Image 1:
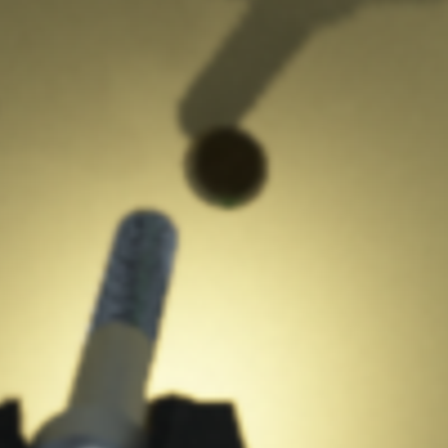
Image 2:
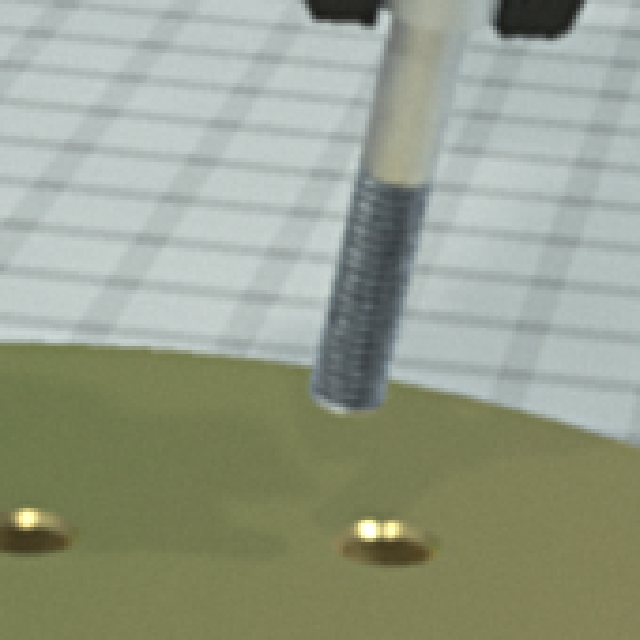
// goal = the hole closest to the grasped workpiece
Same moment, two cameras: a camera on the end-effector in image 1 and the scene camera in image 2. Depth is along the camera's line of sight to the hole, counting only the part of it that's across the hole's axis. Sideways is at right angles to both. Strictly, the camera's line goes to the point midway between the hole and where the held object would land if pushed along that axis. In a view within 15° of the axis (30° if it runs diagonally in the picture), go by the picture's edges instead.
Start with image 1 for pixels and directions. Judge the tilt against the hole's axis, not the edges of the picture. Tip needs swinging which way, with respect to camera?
Away from the camera.

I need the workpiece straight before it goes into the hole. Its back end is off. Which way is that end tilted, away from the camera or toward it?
Away from the camera.

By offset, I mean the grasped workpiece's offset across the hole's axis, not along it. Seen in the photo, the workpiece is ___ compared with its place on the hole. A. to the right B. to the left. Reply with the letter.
B

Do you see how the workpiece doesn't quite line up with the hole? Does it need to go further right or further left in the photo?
It needs to go further right.

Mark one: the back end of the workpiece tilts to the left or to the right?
right

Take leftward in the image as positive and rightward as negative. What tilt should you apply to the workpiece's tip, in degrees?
-9°

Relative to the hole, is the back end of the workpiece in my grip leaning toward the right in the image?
Yes

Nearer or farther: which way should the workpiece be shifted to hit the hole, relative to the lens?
Nearer

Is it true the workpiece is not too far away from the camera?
No

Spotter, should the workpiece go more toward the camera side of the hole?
Yes
